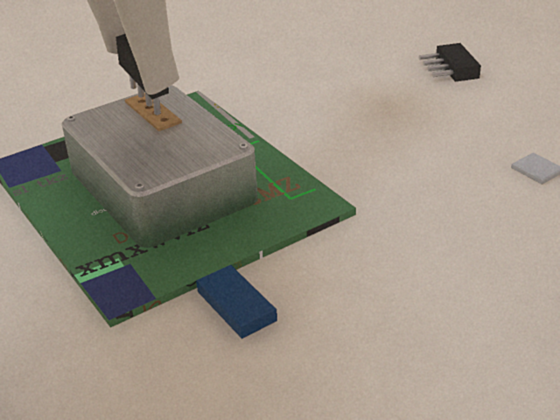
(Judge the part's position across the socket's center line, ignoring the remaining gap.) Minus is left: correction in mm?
2.8 mm

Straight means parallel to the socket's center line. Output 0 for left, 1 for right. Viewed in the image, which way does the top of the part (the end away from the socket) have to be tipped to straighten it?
0

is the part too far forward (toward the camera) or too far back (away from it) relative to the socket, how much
too far forward, 6.6 mm

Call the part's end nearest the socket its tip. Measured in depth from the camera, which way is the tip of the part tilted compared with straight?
Away from the camera

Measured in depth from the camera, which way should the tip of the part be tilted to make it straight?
Toward the camera
